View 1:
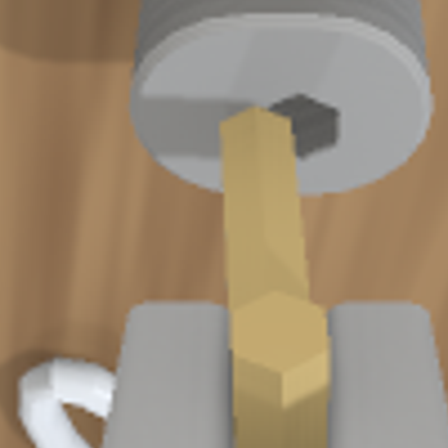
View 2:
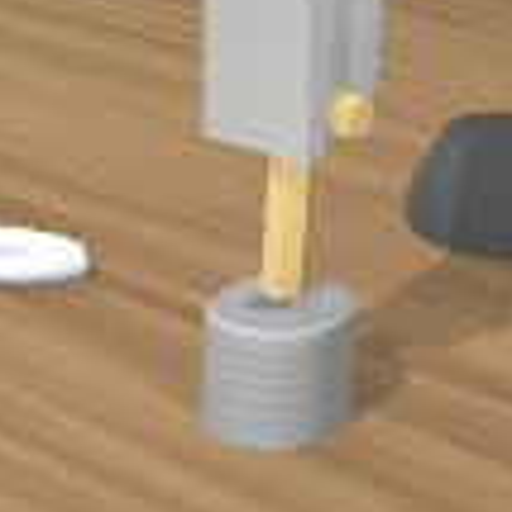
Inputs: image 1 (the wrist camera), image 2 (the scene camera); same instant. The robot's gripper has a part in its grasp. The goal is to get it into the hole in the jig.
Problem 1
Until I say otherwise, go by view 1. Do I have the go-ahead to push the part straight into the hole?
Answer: Not yet. Swing the part's rear end 4 deg left and 3 deg to the far side, pivoting on its tip. Shift the part 3.9 mm right. Then push it straight in.
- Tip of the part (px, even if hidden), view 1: (255, 134)
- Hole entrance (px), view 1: (298, 128)
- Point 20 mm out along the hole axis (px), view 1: (301, 300)
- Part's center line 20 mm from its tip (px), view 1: (267, 296)
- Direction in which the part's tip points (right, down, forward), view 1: [-0.06, -0.62, 0.78]
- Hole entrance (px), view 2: (268, 302)
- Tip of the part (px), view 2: (279, 292)
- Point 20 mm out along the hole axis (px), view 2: (274, 187)
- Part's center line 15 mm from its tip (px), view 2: (285, 210)
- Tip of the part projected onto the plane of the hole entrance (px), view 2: (279, 294)
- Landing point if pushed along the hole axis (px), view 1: (255, 130)
